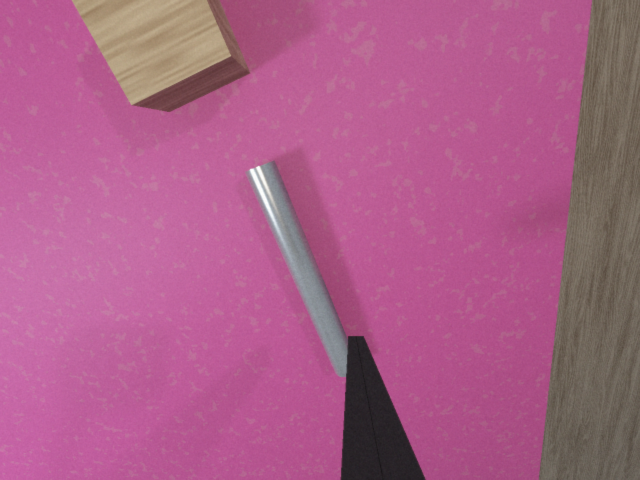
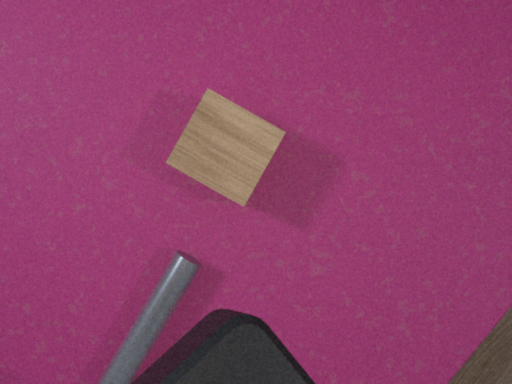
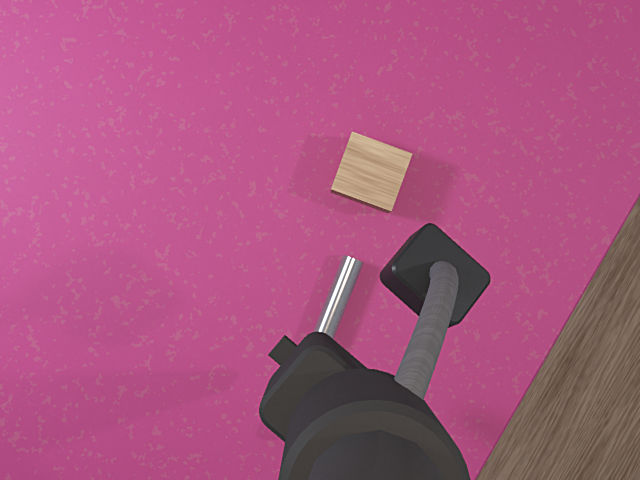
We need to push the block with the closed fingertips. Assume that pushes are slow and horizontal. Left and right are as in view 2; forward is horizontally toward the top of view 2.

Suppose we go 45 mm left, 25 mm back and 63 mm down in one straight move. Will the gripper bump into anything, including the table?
Yes.
